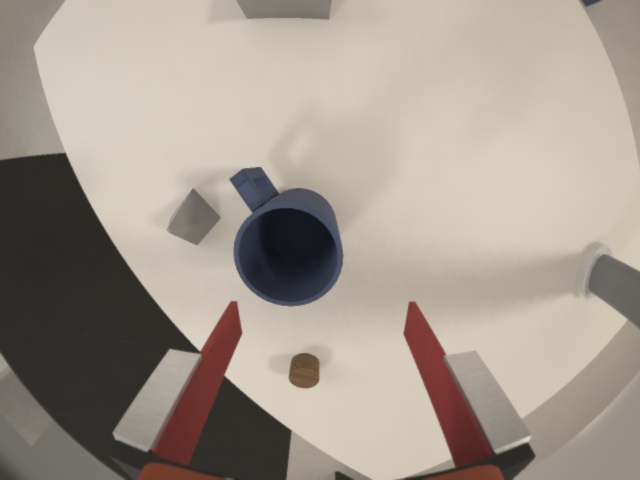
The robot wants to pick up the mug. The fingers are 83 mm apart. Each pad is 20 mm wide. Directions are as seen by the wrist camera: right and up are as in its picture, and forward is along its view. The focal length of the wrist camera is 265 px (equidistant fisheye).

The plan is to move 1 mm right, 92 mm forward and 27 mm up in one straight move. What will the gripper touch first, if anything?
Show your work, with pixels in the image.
Path of the gripper's tip: (322, 319) to (323, 253)
Height above the table: 131 mm to 35 mm
After 46 mm, a finger hits the mug at (257, 289).
Answer: The mug

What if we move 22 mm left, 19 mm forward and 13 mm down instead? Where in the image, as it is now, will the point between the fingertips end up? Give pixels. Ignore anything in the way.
(283, 331)

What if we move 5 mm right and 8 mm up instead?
(332, 303)

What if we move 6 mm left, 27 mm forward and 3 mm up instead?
(311, 302)

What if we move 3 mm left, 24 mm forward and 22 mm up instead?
(316, 270)

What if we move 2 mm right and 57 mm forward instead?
(325, 295)

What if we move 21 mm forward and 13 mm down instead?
(322, 330)

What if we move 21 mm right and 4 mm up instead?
(366, 311)

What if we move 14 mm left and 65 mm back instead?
(271, 390)
